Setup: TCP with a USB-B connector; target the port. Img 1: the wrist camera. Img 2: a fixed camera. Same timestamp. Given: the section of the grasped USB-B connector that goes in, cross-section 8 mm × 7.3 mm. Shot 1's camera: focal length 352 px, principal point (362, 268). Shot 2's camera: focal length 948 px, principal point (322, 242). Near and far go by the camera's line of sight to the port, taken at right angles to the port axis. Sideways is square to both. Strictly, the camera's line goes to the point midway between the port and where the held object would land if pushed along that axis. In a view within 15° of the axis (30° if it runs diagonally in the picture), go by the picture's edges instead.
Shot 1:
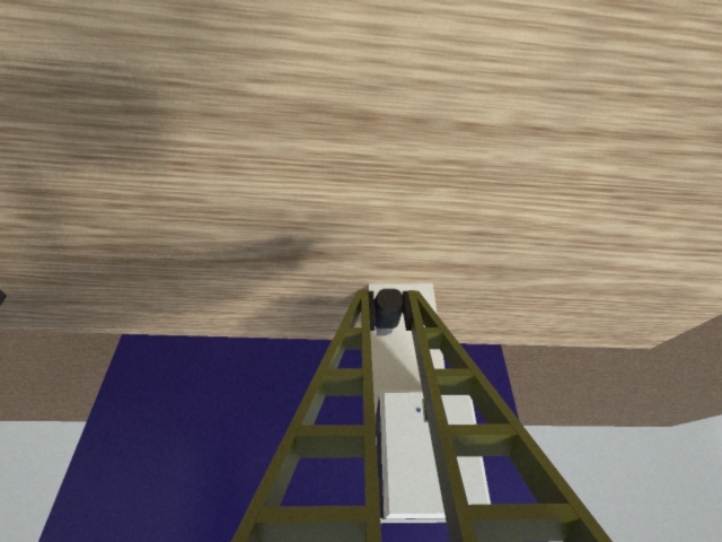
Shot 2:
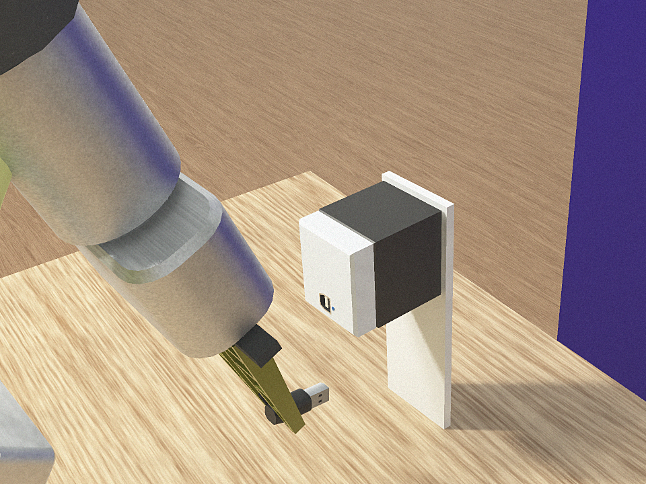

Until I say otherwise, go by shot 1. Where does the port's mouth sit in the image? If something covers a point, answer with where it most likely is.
(433, 410)
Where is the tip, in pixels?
(383, 327)
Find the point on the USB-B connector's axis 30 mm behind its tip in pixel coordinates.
(389, 301)
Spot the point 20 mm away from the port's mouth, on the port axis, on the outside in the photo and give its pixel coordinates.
(441, 398)
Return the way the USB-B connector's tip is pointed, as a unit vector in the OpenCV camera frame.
[-0.02, 0.49, 0.87]
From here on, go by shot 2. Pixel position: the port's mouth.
(325, 302)
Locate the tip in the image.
(325, 390)
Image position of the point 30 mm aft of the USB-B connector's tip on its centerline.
(275, 413)
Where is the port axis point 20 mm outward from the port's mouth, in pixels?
(293, 318)
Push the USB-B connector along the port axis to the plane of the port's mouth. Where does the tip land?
(355, 373)
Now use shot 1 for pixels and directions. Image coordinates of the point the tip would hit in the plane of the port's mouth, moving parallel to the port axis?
(381, 344)
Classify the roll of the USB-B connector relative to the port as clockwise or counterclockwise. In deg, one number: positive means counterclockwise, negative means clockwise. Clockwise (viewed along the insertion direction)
0
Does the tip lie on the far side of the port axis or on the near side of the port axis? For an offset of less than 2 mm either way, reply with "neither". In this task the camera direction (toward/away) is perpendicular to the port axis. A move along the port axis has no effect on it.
far side
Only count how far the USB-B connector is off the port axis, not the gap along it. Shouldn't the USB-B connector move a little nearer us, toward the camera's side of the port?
Yes
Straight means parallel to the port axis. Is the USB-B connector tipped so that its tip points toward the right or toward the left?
Its tip points toward the left.
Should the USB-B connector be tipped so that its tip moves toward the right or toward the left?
Its tip should move toward the right.
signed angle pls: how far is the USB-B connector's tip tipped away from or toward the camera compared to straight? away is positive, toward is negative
+4°
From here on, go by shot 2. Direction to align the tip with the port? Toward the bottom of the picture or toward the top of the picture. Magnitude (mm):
up, 38.6 mm
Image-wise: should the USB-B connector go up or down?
Up
